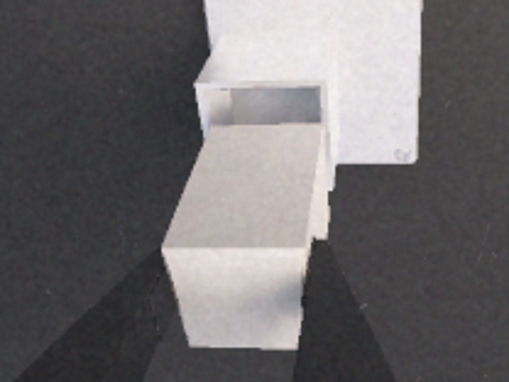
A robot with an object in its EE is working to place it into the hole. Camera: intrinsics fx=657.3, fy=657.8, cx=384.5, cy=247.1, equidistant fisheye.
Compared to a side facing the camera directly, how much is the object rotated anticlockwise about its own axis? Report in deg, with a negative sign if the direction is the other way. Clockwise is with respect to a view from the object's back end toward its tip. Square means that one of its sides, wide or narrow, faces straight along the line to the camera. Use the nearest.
17
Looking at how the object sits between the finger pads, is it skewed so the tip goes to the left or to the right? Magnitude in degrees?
0 degrees
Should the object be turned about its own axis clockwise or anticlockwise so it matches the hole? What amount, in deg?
0 degrees
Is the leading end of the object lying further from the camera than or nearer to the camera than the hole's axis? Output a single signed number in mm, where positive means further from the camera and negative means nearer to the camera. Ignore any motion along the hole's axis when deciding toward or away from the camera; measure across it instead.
1.1
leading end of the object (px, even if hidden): x=272, y=169
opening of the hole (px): x=266, y=138
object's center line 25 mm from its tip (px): x=259, y=223
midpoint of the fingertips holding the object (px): x=248, y=257
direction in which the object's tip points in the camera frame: [0.00, -0.65, 0.76]
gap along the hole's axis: 13.8 mm
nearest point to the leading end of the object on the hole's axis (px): x=259, y=163
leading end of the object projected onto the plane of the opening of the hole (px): x=278, y=145
